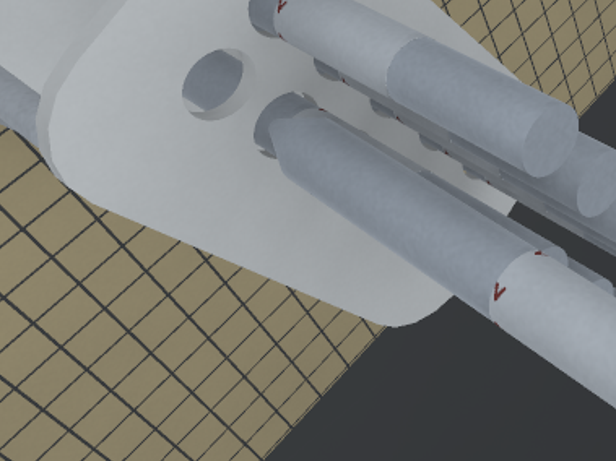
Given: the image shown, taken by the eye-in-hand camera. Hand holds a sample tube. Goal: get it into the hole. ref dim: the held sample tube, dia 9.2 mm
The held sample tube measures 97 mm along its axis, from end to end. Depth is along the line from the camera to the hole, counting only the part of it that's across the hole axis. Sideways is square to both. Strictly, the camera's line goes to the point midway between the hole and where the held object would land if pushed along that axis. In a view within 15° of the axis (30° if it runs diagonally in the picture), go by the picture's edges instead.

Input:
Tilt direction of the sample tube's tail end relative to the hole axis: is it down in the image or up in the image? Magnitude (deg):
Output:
Down, 1 degree
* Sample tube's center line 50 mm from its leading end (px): (529, 294)
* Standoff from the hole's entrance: 9.5 mm
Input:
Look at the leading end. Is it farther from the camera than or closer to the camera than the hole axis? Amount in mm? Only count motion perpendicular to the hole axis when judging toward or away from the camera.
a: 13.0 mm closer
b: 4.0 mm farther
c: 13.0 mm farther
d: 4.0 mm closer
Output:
b
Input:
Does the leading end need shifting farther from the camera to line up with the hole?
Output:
No
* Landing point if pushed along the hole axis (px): (236, 101)
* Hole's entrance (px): (220, 84)
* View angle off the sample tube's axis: 41 degrees
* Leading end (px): (276, 126)
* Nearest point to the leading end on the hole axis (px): (259, 108)
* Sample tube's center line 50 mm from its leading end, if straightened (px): (534, 286)
